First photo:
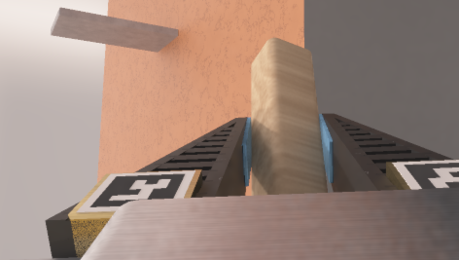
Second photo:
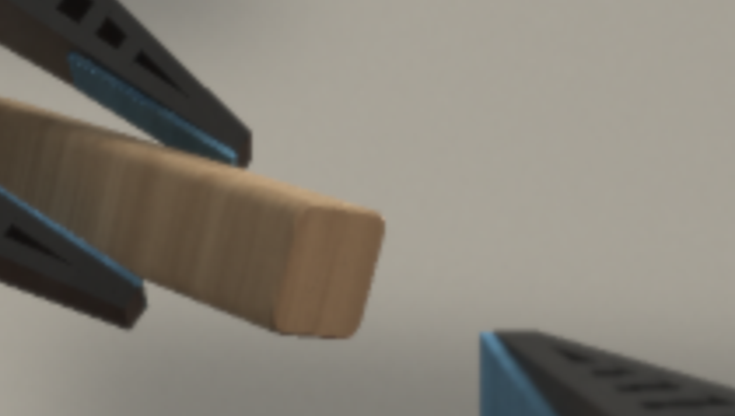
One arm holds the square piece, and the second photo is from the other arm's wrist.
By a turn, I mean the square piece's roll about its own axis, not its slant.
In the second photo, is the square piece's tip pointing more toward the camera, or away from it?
Toward
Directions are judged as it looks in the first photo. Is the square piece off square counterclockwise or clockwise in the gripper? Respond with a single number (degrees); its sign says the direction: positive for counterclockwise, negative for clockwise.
-30
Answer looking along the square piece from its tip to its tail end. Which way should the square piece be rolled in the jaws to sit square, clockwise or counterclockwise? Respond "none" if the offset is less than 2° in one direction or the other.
Clockwise
